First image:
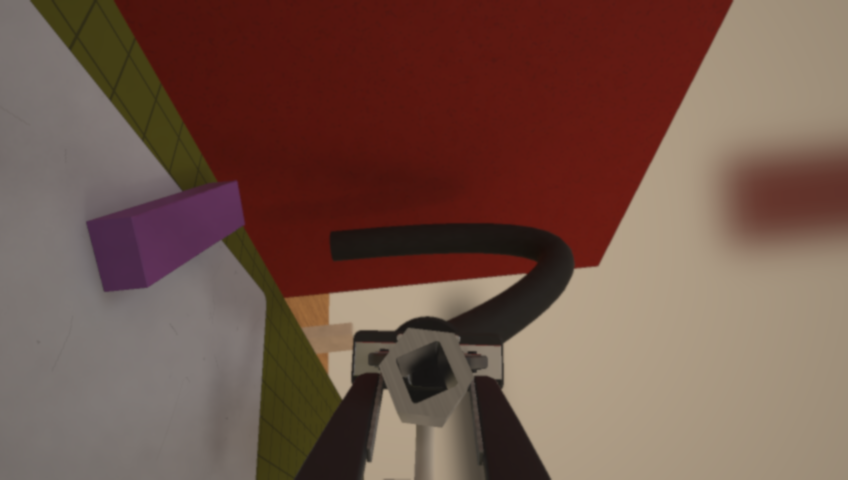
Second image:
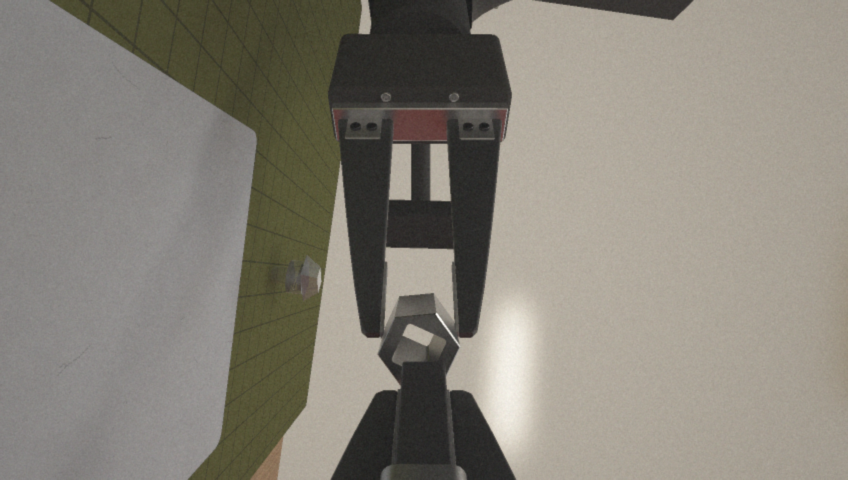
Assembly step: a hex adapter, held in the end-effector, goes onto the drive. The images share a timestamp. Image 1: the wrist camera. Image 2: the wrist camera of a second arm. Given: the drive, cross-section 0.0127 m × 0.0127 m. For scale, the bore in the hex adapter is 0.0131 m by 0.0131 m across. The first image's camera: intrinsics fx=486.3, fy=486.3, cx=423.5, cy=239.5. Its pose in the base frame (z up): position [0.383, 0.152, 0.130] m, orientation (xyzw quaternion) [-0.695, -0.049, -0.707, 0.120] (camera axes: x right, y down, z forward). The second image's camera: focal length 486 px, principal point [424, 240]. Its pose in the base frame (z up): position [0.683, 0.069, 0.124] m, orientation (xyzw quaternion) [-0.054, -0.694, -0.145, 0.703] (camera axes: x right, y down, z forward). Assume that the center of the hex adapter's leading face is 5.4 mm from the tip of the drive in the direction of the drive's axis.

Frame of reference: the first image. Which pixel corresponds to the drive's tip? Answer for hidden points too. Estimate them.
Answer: [430, 367]

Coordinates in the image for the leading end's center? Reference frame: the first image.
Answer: [426, 389]

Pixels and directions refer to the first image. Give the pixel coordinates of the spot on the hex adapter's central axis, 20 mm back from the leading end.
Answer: [426, 378]

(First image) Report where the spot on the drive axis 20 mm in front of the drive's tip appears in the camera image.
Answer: [431, 368]

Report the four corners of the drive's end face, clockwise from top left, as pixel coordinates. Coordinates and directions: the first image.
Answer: [412, 348], [449, 348], [449, 387], [411, 386]

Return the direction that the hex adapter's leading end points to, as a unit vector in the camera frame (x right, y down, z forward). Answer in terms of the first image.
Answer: [0.00, 0.43, 0.90]

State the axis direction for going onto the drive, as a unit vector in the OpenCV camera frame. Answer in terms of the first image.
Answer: [0.00, 0.24, 0.97]

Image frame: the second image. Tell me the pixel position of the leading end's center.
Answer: [418, 350]

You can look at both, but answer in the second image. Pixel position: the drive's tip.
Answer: [423, 380]

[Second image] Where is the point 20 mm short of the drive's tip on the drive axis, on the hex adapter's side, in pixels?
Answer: [423, 347]

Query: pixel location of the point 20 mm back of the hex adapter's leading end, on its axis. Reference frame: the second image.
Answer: [419, 332]

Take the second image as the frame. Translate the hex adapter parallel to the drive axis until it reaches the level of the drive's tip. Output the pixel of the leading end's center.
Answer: [418, 359]

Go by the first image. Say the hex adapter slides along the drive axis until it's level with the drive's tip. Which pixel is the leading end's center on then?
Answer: [425, 388]

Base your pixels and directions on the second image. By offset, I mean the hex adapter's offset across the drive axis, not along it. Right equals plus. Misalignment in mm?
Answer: -2 mm

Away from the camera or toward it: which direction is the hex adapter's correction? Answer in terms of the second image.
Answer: Away from the camera.

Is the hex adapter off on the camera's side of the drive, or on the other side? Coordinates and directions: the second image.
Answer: the camera's side

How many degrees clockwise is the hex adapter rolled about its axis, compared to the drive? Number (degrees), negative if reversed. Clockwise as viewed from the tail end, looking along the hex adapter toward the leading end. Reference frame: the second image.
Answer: -24.6

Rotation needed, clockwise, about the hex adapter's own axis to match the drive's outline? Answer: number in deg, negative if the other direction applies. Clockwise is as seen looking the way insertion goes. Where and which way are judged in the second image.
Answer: 24.6

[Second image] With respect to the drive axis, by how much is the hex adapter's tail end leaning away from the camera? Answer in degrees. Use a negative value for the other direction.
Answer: 11.4

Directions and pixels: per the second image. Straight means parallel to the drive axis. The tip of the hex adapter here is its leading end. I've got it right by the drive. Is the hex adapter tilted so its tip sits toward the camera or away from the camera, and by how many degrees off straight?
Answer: Tip toward the camera, 11.4°
